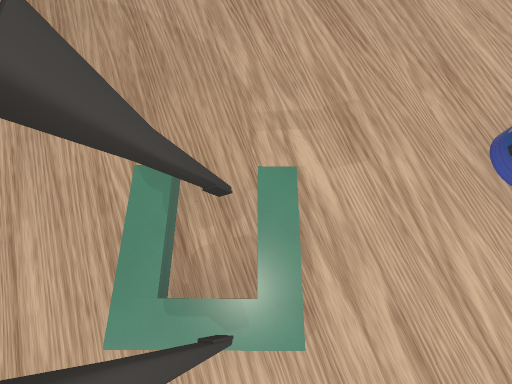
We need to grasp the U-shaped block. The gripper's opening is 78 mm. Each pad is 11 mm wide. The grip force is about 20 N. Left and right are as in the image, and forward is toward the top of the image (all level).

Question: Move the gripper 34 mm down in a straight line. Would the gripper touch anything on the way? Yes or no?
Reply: Yes
